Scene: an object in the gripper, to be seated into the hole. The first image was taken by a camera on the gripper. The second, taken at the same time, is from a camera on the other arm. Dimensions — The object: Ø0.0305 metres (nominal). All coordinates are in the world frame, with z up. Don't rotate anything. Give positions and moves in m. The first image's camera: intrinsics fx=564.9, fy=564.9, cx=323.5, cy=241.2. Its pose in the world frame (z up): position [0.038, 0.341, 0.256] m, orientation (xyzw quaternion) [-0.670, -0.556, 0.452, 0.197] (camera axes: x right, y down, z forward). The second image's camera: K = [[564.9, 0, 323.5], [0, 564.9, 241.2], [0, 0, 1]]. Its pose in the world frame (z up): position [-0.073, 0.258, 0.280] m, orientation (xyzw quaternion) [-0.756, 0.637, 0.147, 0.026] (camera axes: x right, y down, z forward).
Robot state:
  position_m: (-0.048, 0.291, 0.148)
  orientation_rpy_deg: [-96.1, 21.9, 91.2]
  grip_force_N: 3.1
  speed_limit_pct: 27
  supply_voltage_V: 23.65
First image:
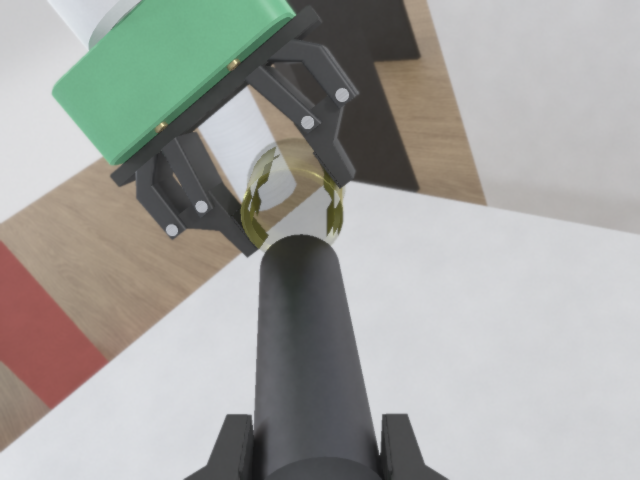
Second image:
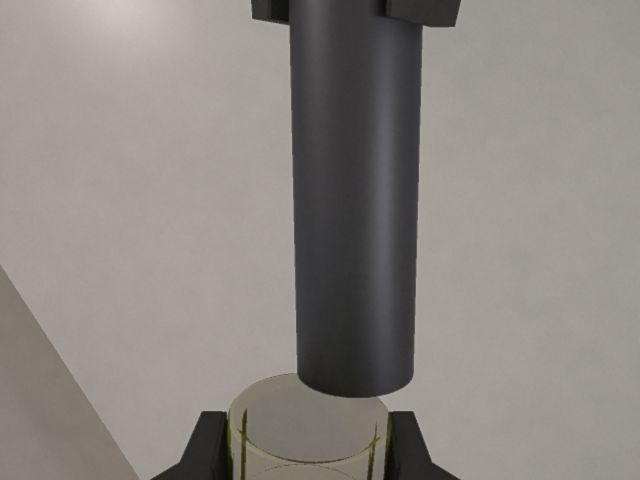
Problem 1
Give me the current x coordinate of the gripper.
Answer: -0.048 m
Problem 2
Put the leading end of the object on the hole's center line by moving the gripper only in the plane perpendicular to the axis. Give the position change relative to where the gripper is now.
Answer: (-0.002, 0.006, 0.021)
